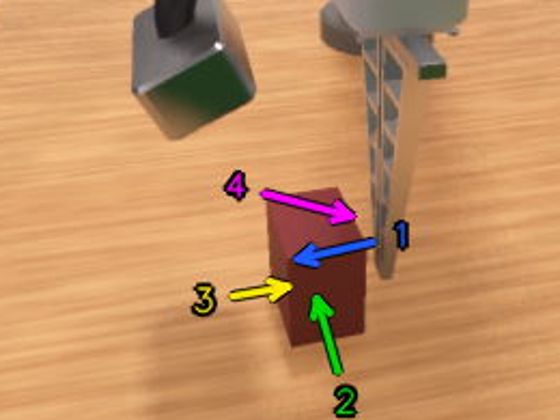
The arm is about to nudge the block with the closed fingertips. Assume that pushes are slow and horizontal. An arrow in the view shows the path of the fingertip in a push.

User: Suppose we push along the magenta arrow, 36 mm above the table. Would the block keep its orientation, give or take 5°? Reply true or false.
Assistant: false
